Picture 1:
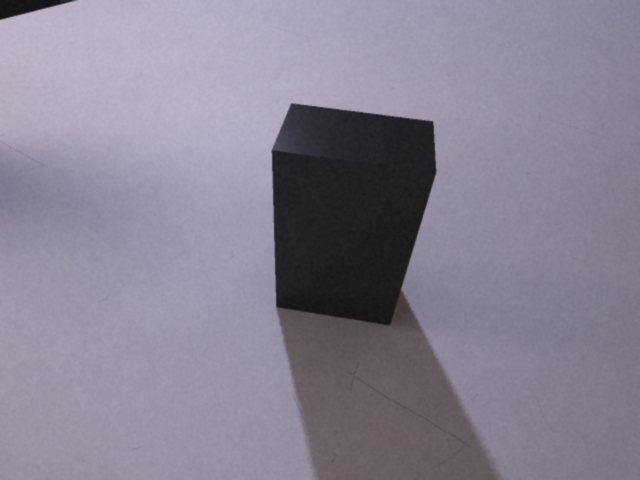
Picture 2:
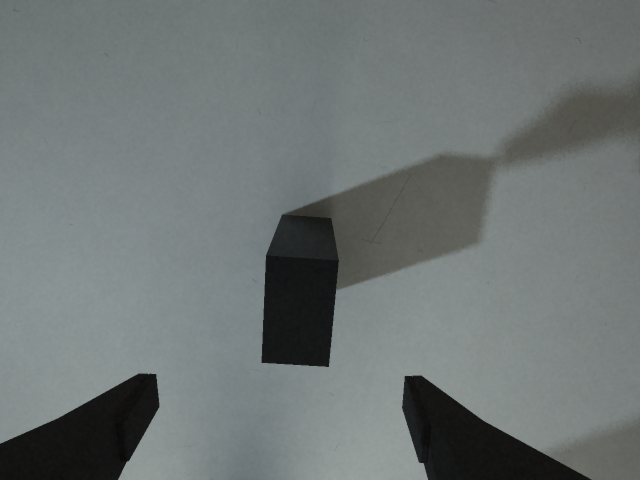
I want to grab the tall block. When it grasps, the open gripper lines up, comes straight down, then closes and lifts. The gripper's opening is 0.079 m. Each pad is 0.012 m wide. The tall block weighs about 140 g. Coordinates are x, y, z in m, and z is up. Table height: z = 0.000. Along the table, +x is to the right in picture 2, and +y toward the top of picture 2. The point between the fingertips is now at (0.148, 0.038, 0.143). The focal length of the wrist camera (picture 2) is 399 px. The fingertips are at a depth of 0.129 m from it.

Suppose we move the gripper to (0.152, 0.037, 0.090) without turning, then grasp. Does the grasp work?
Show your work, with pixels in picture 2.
Open fingertips: (211, 317) and (385, 319)
Their height above the table: 0.090 m
Way in: clear.
Between the pads: nothing. They close 0.003 m short of it.
Answer: No.

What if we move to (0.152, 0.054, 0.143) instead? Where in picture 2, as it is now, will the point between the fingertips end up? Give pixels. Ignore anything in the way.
(292, 346)

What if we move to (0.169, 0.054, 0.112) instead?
(341, 303)

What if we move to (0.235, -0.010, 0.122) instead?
(501, 458)

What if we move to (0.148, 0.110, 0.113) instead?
(283, 157)

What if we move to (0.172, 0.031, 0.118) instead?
(347, 364)

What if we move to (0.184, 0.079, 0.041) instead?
(360, 206)

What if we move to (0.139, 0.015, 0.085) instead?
(274, 354)
